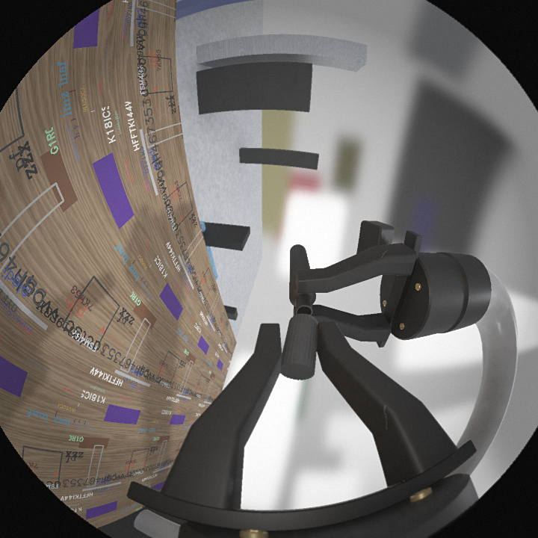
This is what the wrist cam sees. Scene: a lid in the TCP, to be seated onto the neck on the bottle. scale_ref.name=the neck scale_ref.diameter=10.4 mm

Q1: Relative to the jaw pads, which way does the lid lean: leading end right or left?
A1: right
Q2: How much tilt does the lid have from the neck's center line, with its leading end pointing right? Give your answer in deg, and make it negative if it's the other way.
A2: 9
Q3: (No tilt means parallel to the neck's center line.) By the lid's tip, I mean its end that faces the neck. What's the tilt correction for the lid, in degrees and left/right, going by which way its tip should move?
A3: 9° left
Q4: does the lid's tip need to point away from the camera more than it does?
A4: yes
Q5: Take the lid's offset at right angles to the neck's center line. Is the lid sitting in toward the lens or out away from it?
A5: in
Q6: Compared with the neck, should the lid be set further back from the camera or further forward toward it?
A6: Further back
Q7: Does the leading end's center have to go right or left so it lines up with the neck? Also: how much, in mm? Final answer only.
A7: 0.8 mm right
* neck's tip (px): (304, 312)
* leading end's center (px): (303, 324)
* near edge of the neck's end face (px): (303, 305)
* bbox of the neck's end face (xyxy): [295, 305, 312, 318]
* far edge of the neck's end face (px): (304, 318)
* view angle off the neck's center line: 38 degrees
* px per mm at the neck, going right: 1.7
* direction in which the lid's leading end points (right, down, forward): [0.23, -0.52, 0.82]
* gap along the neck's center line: 14.8 mm
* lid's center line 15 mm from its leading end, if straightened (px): (305, 345)
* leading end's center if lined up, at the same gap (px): (305, 329)
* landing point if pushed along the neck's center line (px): (302, 307)
